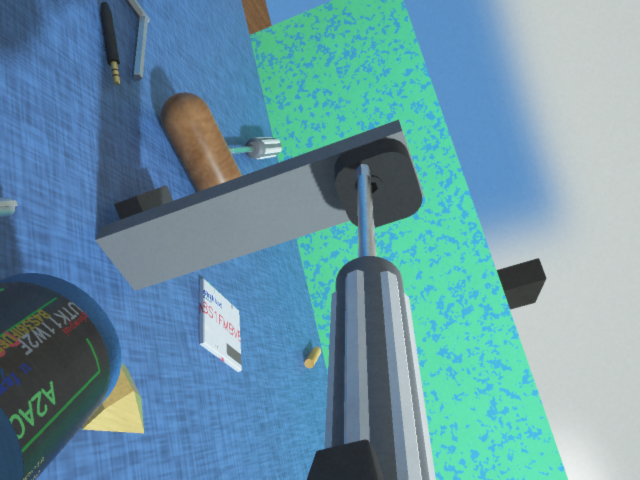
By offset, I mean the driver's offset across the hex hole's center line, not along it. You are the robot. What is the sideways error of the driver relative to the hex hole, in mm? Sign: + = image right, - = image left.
-2 mm
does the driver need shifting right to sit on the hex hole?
yes
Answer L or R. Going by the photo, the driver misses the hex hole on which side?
L
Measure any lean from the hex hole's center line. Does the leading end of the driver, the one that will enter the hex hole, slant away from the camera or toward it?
away
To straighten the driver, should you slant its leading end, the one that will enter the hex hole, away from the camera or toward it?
toward
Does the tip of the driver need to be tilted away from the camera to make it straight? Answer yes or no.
no
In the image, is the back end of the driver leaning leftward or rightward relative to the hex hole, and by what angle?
Leftward, 2°
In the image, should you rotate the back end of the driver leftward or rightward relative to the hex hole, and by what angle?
Rightward, 2°
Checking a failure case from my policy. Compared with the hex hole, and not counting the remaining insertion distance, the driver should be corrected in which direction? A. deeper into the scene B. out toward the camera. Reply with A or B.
A
